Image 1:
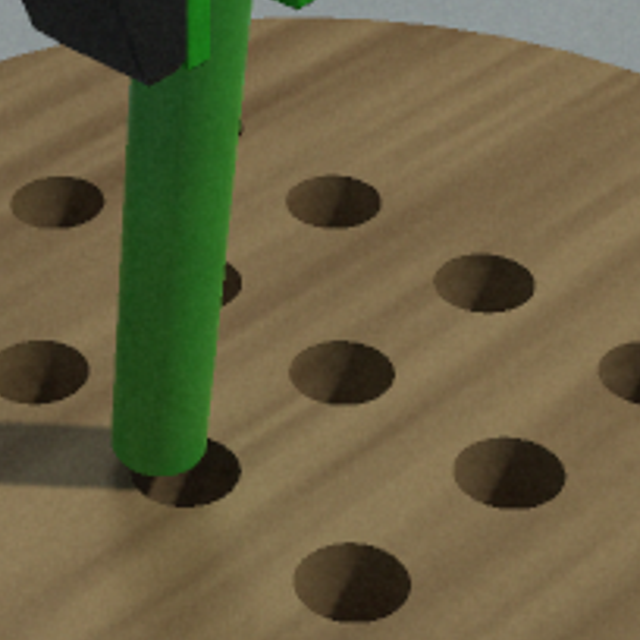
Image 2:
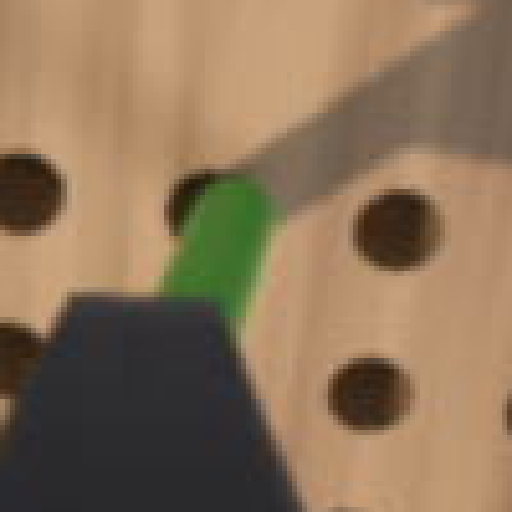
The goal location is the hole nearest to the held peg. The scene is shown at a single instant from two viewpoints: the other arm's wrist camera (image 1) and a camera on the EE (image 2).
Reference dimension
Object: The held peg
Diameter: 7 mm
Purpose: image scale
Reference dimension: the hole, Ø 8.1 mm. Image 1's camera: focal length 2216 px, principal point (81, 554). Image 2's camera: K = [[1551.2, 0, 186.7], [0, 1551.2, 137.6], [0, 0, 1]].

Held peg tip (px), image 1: (158, 439)
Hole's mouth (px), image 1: (185, 470)
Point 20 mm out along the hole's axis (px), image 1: (182, 243)
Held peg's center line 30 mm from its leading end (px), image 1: (183, 122)
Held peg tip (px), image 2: (235, 216)
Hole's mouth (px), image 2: (210, 212)
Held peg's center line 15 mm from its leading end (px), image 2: (209, 281)
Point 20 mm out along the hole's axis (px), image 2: (214, 321)
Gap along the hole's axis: 0.002 m
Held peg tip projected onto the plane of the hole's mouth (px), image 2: (234, 206)
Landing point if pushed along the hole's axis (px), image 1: (159, 463)
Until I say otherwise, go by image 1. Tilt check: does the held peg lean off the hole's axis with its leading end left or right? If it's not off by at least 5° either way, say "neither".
neither
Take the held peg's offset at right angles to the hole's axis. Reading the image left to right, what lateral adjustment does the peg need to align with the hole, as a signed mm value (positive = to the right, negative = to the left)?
+2 mm
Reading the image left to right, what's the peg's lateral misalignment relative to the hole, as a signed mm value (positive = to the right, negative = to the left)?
-2 mm
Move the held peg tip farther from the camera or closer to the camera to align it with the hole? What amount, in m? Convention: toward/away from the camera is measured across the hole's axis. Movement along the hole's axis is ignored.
Closer, 0.001 m
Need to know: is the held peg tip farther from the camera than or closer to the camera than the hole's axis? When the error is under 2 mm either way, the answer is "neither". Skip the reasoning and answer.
neither
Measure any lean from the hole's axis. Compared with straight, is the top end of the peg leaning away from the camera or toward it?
Toward
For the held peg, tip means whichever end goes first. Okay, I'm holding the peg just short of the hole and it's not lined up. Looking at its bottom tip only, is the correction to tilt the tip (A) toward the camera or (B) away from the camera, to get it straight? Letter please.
A
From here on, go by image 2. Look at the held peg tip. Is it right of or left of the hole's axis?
Right
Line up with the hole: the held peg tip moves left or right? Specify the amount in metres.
Left, 0.002 m
